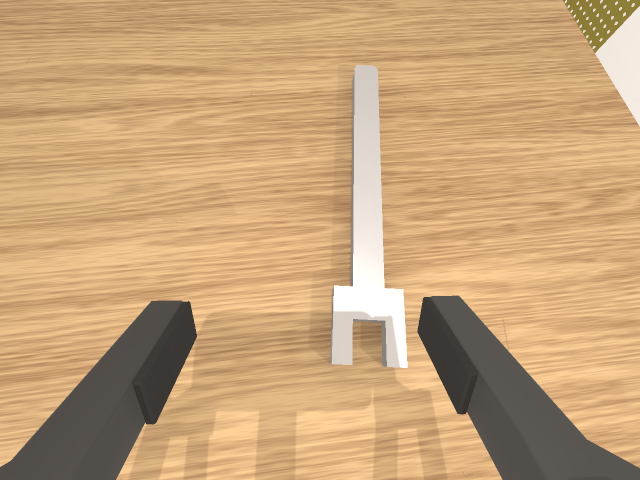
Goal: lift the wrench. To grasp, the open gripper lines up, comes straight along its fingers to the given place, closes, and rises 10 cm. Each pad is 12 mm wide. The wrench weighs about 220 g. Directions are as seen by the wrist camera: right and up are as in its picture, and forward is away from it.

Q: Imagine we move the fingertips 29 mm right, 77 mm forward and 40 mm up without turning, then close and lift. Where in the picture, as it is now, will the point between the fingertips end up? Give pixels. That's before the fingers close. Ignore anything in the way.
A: (369, 201)

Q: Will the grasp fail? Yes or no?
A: No

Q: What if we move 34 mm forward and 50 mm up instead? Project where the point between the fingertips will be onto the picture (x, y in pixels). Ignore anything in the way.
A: (312, 162)

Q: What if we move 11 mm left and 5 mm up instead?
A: (266, 298)

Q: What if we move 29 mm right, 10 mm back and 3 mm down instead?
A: (431, 340)

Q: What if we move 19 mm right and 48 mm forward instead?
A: (357, 287)

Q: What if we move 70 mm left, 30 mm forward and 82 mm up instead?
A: (120, 71)

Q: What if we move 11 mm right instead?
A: (348, 316)
